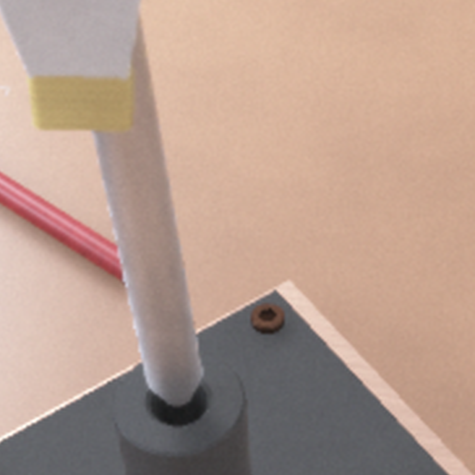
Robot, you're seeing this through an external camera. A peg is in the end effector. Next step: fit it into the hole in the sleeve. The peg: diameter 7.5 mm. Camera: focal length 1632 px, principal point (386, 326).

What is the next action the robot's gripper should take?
It's lined up and straight, so slide it straight in.
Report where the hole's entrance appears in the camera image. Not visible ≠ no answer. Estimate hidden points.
(178, 400)
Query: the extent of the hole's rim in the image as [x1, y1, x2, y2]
[149, 376, 208, 423]
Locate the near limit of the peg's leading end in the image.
(179, 405)
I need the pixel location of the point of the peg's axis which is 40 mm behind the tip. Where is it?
(138, 190)
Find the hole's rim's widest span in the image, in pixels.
59 px
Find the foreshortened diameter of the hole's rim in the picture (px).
46 px
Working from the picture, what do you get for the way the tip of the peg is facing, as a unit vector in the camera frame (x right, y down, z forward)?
[0.02, 0.62, 0.78]
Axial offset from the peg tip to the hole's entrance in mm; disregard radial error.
1.1 mm
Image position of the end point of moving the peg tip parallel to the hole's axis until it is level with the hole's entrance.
(178, 399)
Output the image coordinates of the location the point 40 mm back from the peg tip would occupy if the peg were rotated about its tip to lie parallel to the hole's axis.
(149, 187)
